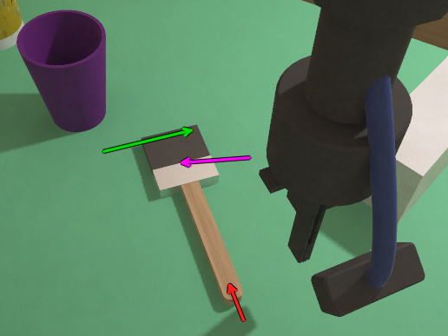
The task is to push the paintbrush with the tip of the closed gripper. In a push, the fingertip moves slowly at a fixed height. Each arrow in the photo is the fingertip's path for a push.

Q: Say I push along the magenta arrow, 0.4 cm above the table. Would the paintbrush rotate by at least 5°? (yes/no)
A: yes
